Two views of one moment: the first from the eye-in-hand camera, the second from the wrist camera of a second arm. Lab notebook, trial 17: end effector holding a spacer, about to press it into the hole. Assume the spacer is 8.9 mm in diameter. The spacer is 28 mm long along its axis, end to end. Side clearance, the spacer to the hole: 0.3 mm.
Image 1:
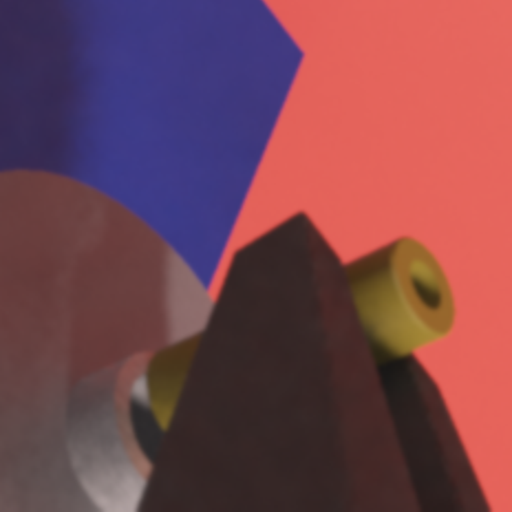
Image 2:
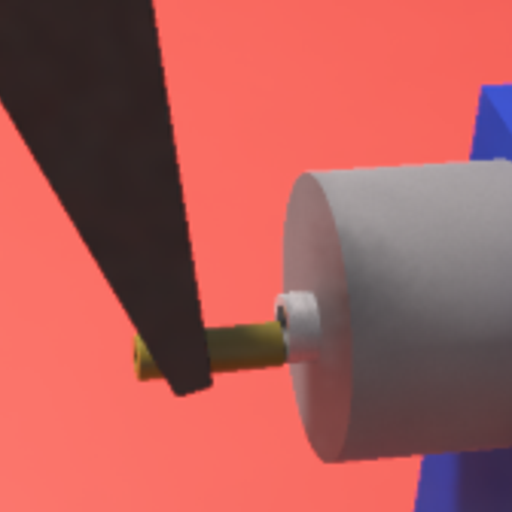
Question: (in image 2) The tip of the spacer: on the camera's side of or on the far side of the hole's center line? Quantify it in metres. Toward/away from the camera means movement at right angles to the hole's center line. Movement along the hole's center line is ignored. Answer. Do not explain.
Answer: Far side, 0.0023 m
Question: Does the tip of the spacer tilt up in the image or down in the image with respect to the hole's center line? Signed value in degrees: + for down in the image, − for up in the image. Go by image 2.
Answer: -1
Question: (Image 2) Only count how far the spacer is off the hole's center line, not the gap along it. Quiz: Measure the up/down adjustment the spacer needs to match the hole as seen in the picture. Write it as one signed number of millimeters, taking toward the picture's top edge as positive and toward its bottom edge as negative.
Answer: +2.8 mm
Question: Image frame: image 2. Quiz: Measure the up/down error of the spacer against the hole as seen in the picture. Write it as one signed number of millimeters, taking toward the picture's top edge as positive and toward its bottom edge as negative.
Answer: -2.8 mm
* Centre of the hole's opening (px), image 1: (165, 425)
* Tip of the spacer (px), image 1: (179, 396)
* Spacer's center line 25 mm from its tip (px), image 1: (401, 296)
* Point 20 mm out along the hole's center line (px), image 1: (346, 351)
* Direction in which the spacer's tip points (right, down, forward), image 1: [-0.76, 0.46, 0.46]
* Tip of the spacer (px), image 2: (279, 344)
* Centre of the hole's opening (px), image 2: (281, 328)
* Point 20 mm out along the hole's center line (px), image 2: (176, 337)
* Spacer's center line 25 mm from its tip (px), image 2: (148, 357)
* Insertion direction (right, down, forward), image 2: [0.99, -0.08, 0.15]
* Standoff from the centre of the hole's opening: 0.0003 m
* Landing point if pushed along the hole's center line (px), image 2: (280, 343)
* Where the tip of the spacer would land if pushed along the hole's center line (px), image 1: (176, 397)
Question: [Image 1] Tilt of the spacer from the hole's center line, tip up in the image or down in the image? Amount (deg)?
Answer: Down, 1 degree
